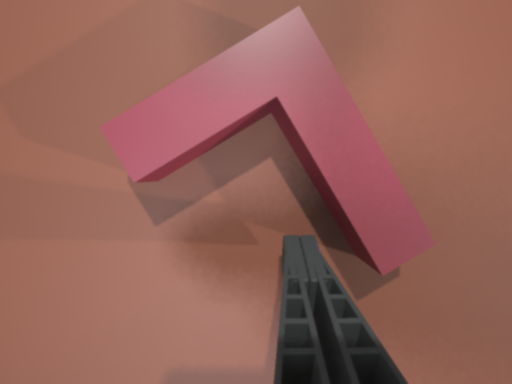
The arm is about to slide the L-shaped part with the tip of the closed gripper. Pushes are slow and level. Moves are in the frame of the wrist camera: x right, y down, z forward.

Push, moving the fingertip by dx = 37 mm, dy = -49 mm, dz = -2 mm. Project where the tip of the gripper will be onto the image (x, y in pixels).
(390, 130)

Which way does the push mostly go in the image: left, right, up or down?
up

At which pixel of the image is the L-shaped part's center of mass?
(280, 137)

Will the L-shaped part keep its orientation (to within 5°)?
No
